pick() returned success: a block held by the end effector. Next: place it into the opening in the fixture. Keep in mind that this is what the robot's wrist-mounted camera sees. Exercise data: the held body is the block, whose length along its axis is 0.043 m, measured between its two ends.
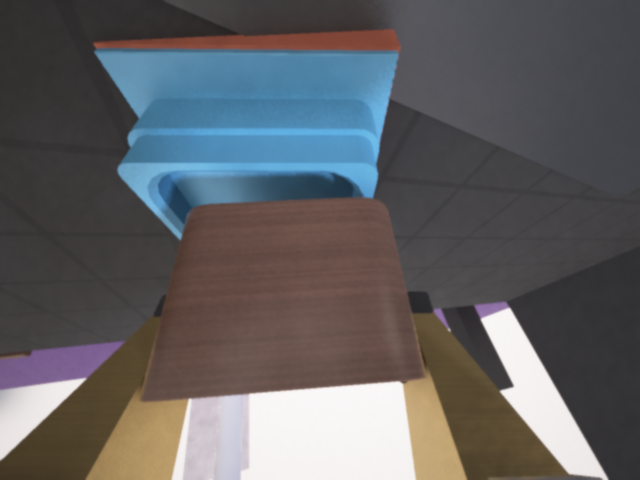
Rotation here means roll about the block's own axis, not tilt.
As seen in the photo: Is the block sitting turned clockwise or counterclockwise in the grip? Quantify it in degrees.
0 degrees
